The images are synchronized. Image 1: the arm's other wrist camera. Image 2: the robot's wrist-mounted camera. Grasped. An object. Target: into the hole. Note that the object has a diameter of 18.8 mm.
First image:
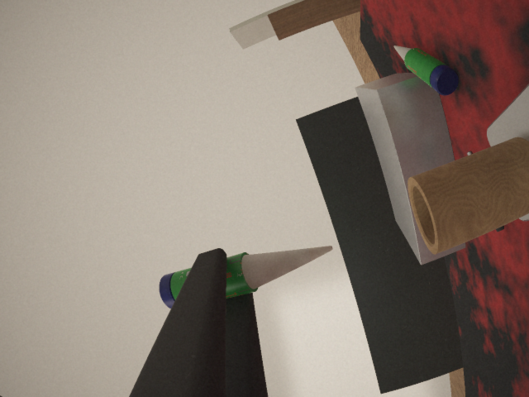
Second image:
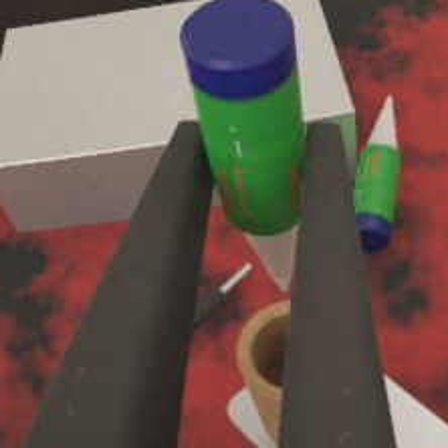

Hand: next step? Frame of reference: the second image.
It's lined up and straight, so push it straight in.
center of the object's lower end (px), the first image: (332, 247)
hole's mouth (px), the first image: (422, 215)
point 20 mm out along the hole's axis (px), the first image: (379, 231)
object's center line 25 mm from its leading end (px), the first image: (277, 264)
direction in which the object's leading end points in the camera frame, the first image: [0.91, -0.33, -0.26]
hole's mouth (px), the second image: (294, 349)
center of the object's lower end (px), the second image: (284, 288)
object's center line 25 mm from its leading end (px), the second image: (273, 234)
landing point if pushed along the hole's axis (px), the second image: (298, 353)
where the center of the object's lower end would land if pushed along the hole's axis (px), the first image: (423, 216)

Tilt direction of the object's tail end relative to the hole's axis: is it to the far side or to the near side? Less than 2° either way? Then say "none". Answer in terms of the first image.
none
